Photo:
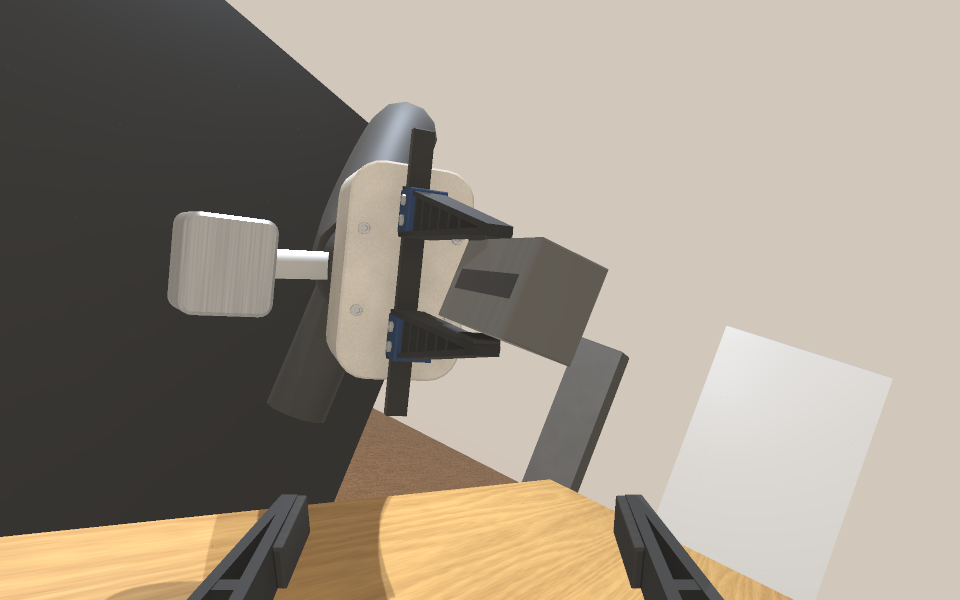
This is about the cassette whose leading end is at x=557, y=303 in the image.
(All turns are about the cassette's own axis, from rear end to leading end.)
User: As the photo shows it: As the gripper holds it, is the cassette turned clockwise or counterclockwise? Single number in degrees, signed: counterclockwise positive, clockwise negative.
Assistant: -17.4
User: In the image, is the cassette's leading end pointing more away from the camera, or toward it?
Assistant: Toward
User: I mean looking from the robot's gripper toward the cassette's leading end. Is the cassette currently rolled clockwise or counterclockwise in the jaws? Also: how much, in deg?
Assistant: Counterclockwise, 17.4°
